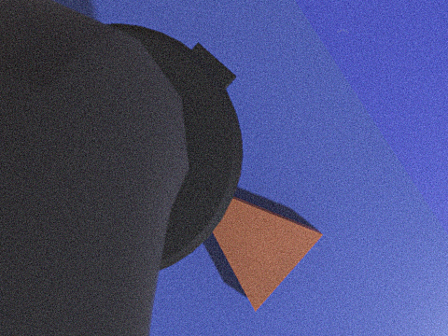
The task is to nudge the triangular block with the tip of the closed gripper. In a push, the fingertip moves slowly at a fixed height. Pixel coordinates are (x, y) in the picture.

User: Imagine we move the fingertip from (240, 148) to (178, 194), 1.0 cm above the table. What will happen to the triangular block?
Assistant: It slides, and turns counterclockwise by about 25° (seen from above).
